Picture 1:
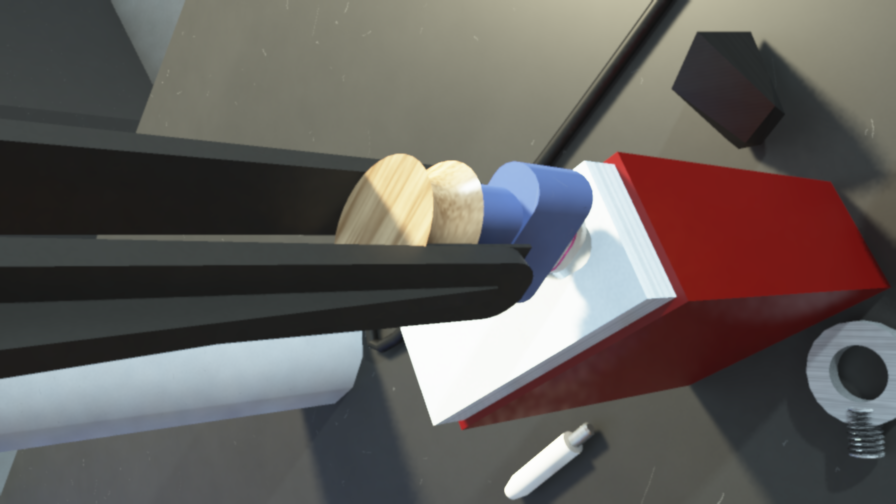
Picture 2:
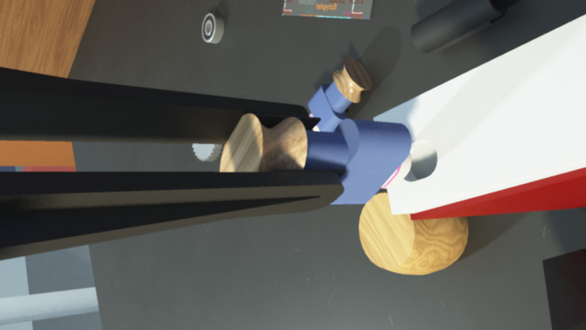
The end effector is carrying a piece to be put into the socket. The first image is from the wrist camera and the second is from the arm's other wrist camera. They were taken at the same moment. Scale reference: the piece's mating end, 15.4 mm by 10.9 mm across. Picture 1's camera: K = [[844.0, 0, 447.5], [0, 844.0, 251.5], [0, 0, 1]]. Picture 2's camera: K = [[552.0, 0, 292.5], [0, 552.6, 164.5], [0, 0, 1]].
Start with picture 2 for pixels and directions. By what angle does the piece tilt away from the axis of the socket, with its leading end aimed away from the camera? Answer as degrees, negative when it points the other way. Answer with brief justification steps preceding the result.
If it were straight, the piece would be seen about 43° from end-on
It's seen about 49° from end-on
Its back end leans 49 - 43 = 6° further from the camera, so its leading end points nearer to the camera
So: -6
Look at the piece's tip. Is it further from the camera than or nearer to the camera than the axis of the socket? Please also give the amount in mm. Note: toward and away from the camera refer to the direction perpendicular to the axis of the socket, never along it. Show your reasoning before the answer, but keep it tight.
Picture 2: leading end at [395, 165], socket at [416, 161]
Picture 1: leading end at [559, 238], socket at [562, 249]
Let g be the gap along the axis, d the offset away from picture 2's camera, and s the offset downward in picture 2
s ≈ 1.4 mm
In picture 2 it looks 6.1 mm out along the axis: 0.65 g + 0.76 d = 6.1
In picture 1 it looks 0.7 mm out along the axis: 0.63 g - 0.76 d + 0.17 s = 0.7
Solving: g = 5.1 mm, d = 3.6 mm
So: further, 3.6 mm
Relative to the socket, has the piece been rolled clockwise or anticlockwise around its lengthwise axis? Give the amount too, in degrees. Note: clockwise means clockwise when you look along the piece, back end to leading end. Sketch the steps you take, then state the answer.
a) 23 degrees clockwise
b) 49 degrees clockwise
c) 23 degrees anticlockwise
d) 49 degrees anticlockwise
Across its leading end, its midline runs from [388, 152] to [402, 179]
Matched to the socket, that would run from [392, 149] to [398, 182]
So it's rolled about 23° anticlockwise
So: c
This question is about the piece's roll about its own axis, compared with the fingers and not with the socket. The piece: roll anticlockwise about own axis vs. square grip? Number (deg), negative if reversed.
4
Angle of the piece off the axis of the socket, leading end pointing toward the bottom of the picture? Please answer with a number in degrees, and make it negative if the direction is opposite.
1
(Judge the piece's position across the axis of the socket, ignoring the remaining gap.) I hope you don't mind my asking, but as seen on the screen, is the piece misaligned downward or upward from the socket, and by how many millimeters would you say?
Downward, 1.4 mm
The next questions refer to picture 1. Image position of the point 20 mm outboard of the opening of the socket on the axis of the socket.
[498, 248]
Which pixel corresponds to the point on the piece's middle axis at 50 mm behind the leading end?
[388, 232]
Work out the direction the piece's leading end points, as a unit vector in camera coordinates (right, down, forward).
[0.66, 0.01, 0.75]
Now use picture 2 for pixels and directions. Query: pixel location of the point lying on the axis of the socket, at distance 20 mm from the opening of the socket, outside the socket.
[368, 160]
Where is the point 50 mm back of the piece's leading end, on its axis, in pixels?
[246, 160]
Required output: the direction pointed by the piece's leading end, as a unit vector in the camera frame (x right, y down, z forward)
[0.86, 0.03, 0.51]
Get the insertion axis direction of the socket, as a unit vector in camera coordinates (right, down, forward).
[0.80, 0.01, 0.60]
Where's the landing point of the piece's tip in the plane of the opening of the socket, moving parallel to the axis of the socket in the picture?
[407, 165]
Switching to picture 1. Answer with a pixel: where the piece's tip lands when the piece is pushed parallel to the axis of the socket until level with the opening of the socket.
[575, 239]
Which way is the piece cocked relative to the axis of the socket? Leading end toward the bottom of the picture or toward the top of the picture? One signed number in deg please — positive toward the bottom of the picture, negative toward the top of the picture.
0
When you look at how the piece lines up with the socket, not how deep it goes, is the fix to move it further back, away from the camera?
Yes
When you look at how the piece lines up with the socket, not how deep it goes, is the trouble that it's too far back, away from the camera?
No
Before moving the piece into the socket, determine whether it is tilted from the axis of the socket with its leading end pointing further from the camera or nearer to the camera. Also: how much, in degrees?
further, 6 degrees
